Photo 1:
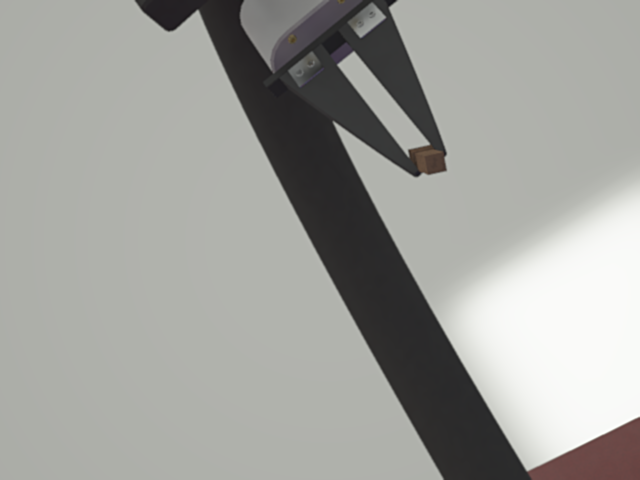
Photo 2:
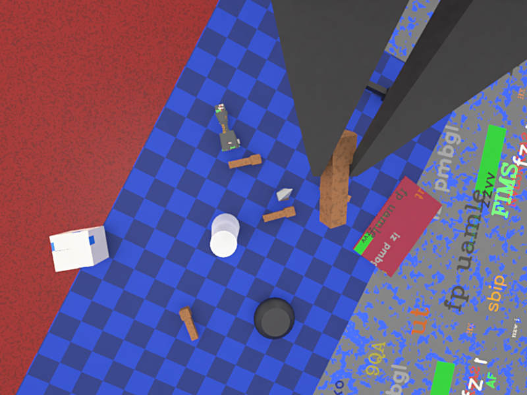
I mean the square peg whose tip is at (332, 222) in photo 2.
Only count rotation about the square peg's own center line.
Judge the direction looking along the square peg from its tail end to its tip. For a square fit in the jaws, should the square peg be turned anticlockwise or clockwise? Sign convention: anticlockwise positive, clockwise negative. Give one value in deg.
-25.6

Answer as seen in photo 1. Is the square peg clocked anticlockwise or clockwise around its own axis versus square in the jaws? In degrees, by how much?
clockwise, 25.6 deg

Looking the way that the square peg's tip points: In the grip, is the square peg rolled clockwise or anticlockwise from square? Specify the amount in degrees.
anticlockwise, 25.6 deg

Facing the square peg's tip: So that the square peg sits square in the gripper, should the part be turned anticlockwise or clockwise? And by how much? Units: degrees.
anticlockwise, 25.6 deg
